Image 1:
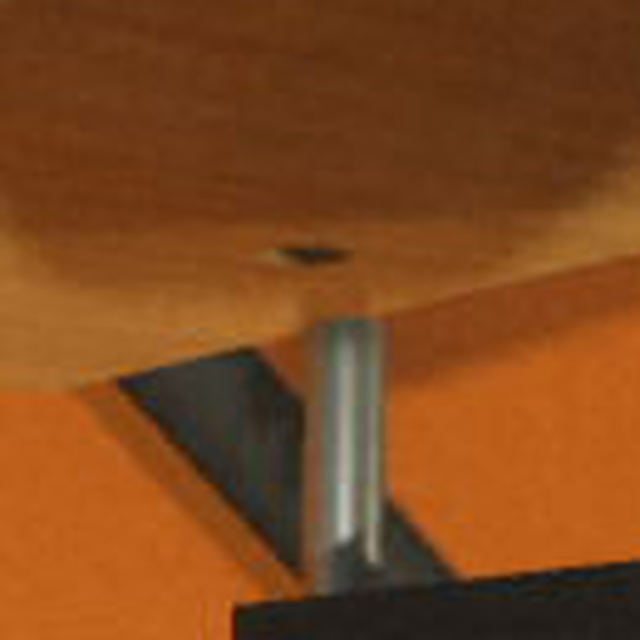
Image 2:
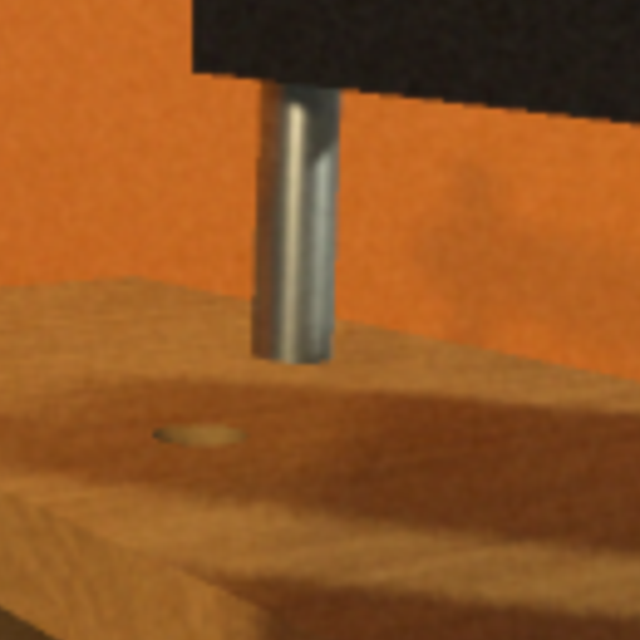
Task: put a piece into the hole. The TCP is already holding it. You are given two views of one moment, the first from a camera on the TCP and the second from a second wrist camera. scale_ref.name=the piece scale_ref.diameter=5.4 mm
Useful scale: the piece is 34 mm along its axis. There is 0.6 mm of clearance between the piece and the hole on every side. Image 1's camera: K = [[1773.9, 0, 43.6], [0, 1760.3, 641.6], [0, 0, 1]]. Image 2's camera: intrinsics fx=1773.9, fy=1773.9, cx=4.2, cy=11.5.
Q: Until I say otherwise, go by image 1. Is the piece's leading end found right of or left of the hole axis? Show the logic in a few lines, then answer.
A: Tip at [346, 327], hole at [306, 255]
Gap along the axis ≈ 6.4 mm
Pushed straight in, it lands at [347, 231]
Its miss has a component of 40.8 px right
Scale that way ≈ 14.68 px/mm
Offset = 40.8 / 14.68 = 2.8 mm
So: right
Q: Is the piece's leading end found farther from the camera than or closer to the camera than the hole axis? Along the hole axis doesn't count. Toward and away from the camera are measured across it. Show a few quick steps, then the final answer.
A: Image 1: tip at [346, 327], hole at [306, 255]
Image 2: tip at [291, 355], hole at [199, 434]
Let g be the gap along the axis, d the offset away from image 1's camera, and s the offset to the right in image 1
s ≈ 2.8 mm
In image 1 it looks 4.7 mm out along the axis: 0.98 g + 0.21 d = 4.7
In image 2 it looks 6.1 mm across the axis (right is positive): -0.95 d - 0.3 s = 6.1
Solving: g = 6.4 mm, d = -7.3 mm
So: closer
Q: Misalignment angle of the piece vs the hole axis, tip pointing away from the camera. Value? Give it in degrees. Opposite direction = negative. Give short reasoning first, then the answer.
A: If it were straight, the piece would be seen about 80° from end-on
It's seen about 78° from end-on
Its back end leans 80 - 78 = 2° closer to the camera, so its tip points farther from the camera
So: 2
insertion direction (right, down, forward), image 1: [0.01, -1.00, 0.00]
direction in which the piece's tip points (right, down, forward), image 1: [0.02, -1.00, 0.04]
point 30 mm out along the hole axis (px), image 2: [197, 2]
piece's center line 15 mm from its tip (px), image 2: [299, 130]
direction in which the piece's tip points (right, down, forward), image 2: [-0.04, 1.00, 0.00]
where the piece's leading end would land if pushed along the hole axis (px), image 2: [291, 452]
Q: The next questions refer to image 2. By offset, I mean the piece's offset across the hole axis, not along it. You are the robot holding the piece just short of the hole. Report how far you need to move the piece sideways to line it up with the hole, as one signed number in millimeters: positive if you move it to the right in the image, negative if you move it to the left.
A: -6.2 mm
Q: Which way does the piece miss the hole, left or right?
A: right
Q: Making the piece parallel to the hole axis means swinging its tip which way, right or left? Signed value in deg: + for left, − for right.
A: -2
